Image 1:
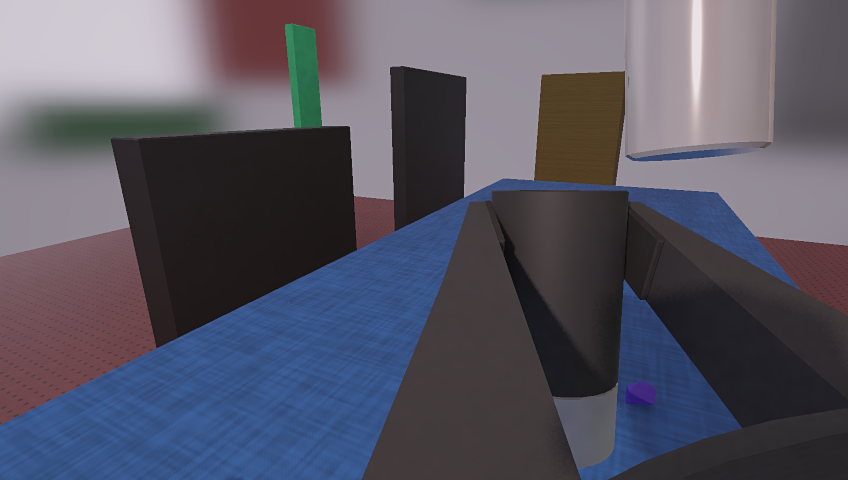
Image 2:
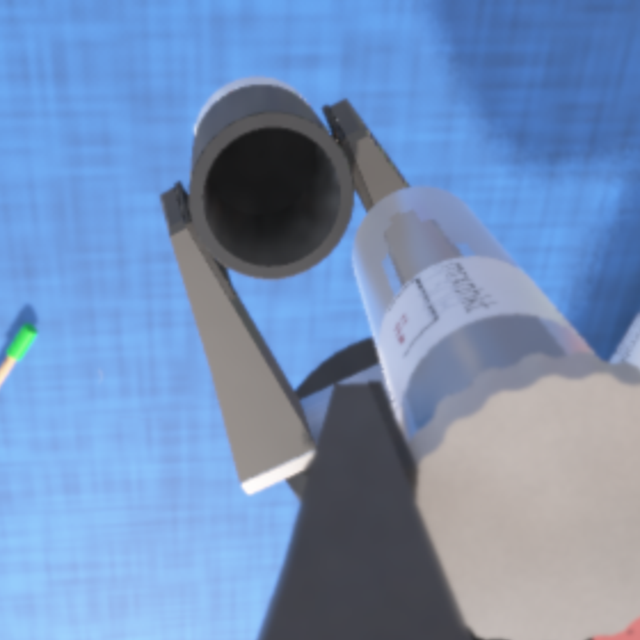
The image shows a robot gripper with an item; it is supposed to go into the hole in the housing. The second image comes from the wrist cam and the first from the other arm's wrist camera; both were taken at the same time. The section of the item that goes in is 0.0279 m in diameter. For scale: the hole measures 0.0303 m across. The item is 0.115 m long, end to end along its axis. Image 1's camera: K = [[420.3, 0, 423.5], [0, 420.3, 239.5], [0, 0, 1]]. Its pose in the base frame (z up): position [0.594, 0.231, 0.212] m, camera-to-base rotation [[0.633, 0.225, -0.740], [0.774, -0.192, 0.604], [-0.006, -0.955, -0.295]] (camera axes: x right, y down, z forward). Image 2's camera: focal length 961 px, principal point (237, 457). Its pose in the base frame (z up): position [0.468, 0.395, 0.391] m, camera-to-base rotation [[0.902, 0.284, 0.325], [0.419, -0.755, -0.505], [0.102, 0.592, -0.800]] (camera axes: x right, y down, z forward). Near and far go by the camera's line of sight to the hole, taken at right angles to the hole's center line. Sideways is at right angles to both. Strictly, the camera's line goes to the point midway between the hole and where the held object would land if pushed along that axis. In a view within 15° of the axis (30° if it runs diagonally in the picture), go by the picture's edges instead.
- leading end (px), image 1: (693, 155)
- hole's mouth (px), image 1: (557, 190)
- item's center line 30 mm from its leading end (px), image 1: (694, 17)
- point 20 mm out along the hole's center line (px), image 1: (560, 117)
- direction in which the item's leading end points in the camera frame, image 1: [0.05, 0.99, 0.09]
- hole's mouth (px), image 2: (271, 199)
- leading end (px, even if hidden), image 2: (416, 250)
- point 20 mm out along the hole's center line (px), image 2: (277, 220)
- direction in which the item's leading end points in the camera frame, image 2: [0.03, -0.45, 0.89]
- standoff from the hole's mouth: 8 mm
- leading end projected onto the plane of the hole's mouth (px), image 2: (409, 241)
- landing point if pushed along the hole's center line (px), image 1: (690, 190)
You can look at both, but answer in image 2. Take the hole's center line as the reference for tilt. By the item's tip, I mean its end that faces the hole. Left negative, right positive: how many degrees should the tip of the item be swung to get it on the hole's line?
-3°
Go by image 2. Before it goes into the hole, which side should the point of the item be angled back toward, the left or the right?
It should be angled back toward the left.
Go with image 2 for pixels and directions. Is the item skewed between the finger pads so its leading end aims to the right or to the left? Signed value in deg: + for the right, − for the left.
3
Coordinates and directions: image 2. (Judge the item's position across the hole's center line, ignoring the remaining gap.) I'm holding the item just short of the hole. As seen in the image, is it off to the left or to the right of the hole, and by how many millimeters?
To the right, 22 mm
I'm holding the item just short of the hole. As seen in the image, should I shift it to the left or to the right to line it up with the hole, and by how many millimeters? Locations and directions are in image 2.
To the left, 22 mm
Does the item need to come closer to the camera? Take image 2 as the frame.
Yes.
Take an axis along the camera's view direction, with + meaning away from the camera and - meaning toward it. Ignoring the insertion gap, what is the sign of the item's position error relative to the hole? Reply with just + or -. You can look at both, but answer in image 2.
+
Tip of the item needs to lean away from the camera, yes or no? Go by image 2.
No
